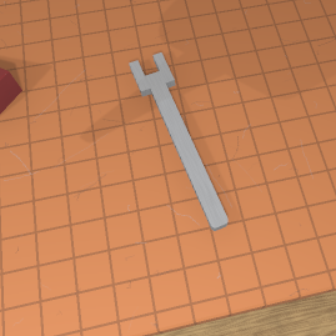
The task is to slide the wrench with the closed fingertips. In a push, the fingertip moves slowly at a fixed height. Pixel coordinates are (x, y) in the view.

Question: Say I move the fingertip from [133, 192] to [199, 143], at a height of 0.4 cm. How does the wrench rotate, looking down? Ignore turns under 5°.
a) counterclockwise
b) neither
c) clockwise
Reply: a
